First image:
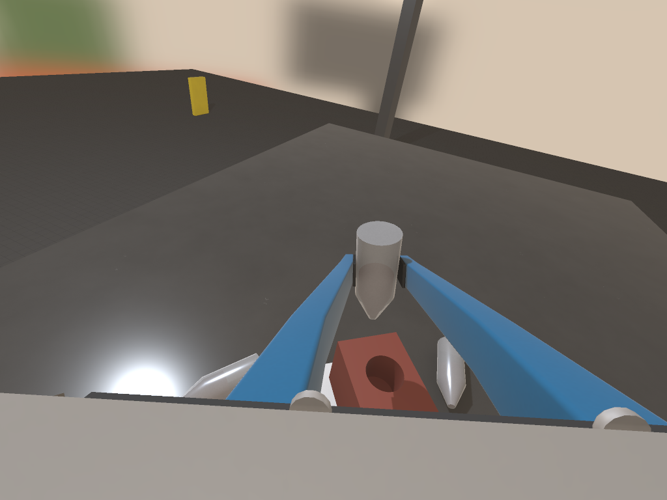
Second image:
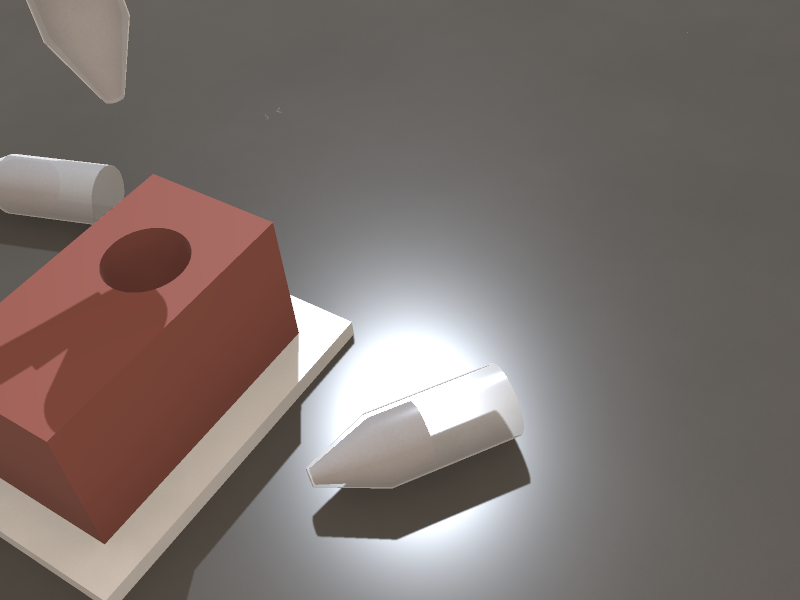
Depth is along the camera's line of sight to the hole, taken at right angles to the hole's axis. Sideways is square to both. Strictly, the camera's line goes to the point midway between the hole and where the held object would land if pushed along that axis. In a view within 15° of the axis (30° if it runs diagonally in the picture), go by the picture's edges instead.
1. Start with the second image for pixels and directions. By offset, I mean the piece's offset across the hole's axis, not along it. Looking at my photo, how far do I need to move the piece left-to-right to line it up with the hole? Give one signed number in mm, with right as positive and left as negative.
-6.5 mm

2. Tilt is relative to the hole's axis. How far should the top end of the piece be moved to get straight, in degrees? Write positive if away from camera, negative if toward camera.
-9°

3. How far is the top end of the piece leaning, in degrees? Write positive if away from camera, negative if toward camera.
+9°

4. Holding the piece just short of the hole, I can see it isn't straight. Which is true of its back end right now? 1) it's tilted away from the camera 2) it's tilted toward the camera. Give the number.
1

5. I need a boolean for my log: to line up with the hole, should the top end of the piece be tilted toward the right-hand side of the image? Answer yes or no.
yes

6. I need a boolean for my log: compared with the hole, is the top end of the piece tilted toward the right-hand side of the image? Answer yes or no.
no

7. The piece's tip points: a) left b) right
b

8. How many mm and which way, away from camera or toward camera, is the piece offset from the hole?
18.9 mm away from the camera.
